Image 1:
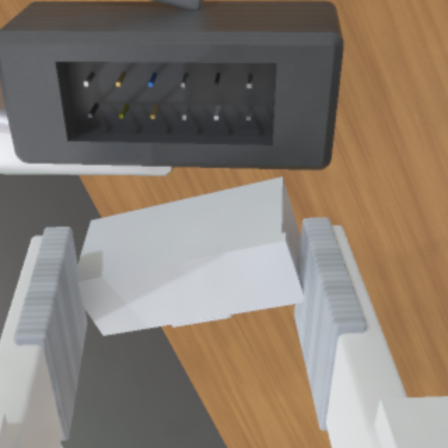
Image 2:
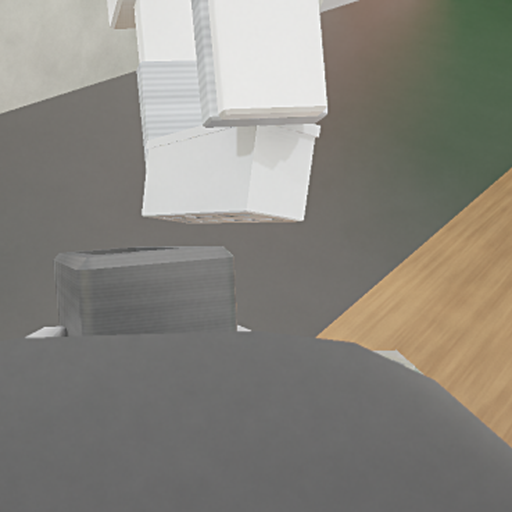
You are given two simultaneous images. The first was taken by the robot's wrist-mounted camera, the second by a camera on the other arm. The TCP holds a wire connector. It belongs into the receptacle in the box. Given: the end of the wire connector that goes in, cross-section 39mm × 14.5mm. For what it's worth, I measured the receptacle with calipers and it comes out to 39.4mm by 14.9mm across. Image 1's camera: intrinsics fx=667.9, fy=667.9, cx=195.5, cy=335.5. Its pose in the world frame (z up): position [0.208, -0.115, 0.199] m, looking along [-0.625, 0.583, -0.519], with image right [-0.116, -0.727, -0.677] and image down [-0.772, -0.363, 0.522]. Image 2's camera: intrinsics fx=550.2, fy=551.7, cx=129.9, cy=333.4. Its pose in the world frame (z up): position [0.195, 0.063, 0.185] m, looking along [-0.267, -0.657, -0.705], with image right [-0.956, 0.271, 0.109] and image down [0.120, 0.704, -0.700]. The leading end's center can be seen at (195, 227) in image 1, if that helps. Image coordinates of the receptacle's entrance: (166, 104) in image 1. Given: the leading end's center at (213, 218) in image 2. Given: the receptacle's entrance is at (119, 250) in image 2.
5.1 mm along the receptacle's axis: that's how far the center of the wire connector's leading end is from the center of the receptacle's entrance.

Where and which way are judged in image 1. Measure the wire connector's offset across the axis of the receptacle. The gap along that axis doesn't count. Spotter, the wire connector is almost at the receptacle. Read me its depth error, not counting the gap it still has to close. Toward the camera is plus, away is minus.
-20 mm

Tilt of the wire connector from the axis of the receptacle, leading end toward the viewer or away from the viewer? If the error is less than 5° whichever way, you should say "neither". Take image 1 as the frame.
Toward

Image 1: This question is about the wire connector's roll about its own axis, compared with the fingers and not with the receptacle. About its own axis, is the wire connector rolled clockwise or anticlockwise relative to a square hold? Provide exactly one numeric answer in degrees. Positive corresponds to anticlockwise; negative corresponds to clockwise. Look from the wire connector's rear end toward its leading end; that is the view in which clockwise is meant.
18

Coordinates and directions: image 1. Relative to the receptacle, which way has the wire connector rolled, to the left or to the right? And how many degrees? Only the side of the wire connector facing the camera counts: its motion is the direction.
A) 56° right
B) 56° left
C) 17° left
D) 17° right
C

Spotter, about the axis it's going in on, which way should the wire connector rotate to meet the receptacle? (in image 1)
Clockwise
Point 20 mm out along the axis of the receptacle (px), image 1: (148, 150)
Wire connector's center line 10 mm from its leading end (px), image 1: (190, 262)
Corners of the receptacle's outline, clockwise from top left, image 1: (55, 61), (276, 63), (272, 145), (67, 141)
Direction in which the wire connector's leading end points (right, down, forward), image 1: [0.09, -0.76, 0.64]
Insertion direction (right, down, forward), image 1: [0.11, -0.63, 0.77]
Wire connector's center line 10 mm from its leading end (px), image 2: (219, 172)
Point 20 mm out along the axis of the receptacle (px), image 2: (111, 149)
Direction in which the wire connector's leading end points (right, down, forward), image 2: [-0.10, 0.99, 0.13]
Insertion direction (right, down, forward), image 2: [0.07, 0.98, 0.17]
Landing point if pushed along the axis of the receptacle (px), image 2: (214, 242)
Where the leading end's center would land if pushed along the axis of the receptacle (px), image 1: (197, 214)

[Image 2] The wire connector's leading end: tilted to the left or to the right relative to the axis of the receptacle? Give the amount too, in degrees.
10° left

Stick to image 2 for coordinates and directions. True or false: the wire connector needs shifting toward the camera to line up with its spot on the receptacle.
True

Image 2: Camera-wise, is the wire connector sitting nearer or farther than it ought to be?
farther
